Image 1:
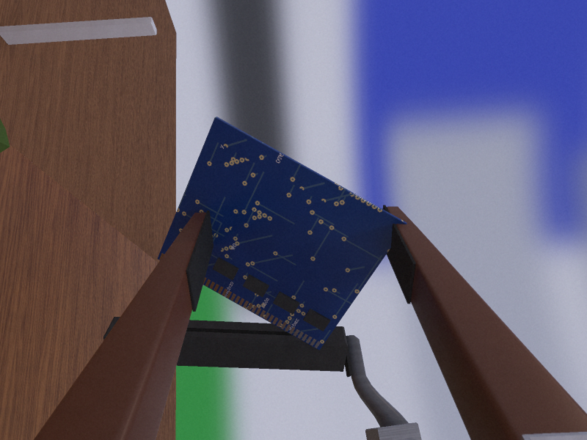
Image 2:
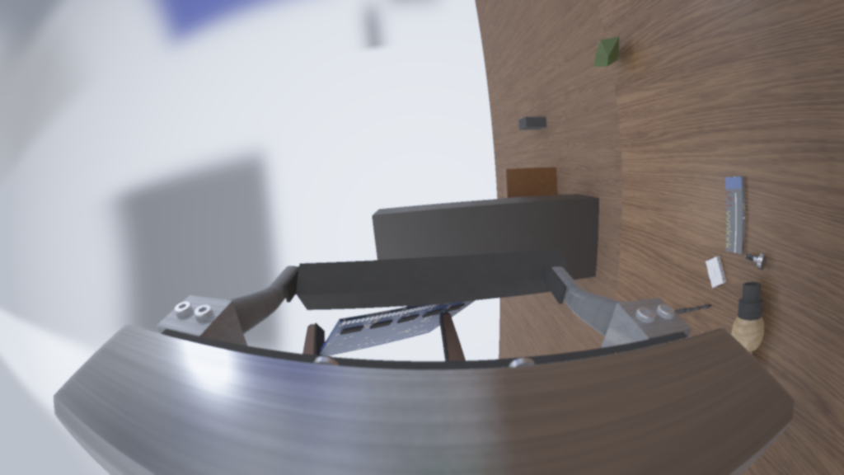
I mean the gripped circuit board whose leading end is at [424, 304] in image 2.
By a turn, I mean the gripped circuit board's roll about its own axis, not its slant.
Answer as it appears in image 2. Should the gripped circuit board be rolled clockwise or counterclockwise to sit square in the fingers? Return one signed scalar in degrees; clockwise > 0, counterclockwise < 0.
15.4

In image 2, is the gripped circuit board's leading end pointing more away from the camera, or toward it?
toward

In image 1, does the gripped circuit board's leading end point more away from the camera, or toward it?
away

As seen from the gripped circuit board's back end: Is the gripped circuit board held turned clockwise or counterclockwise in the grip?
clockwise
